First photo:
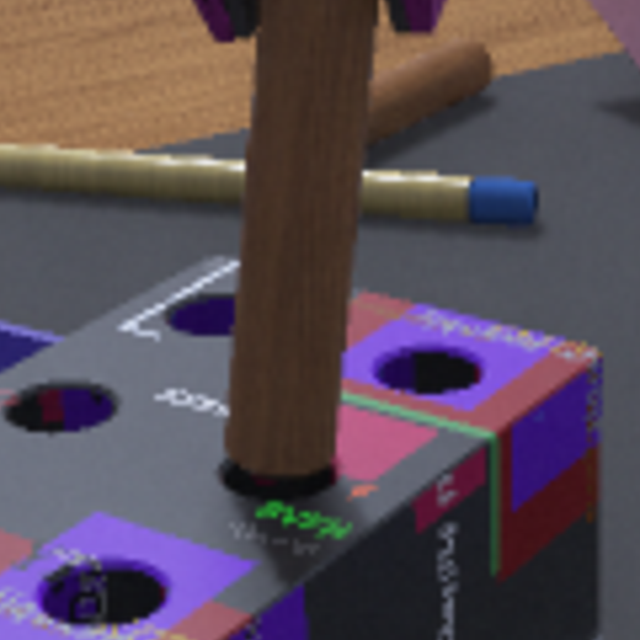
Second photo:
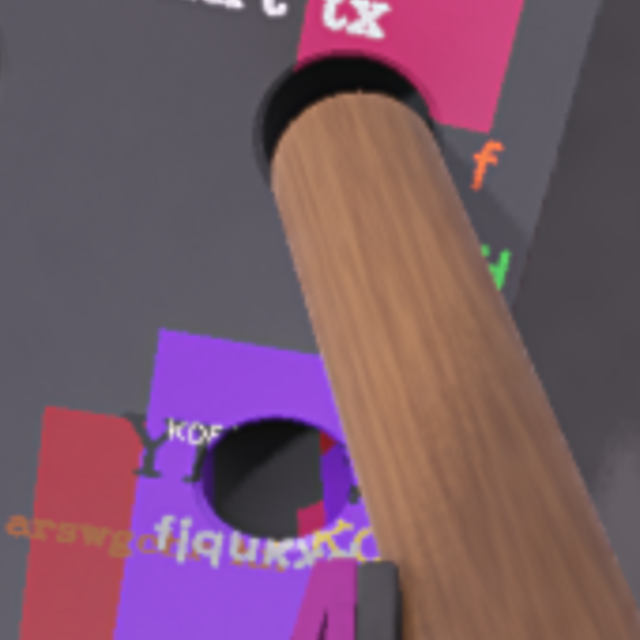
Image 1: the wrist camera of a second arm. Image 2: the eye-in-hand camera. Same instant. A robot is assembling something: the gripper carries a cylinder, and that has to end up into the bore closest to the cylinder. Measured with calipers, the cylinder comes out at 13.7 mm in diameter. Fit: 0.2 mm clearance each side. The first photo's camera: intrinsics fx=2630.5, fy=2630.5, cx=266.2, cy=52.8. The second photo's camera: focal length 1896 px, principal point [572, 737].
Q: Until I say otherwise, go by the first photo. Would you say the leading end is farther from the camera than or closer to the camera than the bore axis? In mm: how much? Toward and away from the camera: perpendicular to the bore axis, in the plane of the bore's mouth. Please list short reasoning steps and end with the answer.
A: The first photo: leading end at [278, 459], bore at [280, 471]
The second photo: leading end at [353, 165], bore at [349, 141]
Let g be the gap along the axis, d the offset away from the first photo's camera, and s the offset to the right in the first photo
s ≈ -0.2 mm
In the first photo it looks 1.4 mm out along the axis: 0.89 g + 0.45 d = 1.4
In the second photo it looks 1.9 mm out along the axis: 0.43 g - 0.85 d - 0.3 s = 1.9
Solving: g = 2.1 mm, d = -1.1 mm
So: closer, 1.1 mm

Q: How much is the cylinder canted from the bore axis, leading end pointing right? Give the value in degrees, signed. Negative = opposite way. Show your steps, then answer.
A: Leading end at [278, 459]
50 mm back along its center line: [312, 77]
If it were straight, that would be at [265, 70]
The difference has a component of 46.6 px right
At about 8.64 px/mm, that's 46.6 / 8.64 = 5.4 mm
Its rear end leans asin(5.4 / 50) = 6° that way, so its leading end points left
So: -6

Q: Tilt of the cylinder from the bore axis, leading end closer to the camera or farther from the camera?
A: farther
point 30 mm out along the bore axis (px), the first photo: [272, 244]
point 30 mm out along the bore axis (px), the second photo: [368, 334]
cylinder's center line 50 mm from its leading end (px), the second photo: [484, 526]
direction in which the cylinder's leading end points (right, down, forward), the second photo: [-0.24, -0.67, 0.71]
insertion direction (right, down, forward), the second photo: [-0.13, -0.68, 0.72]
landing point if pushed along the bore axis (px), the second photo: [352, 153]
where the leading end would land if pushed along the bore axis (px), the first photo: [278, 475]
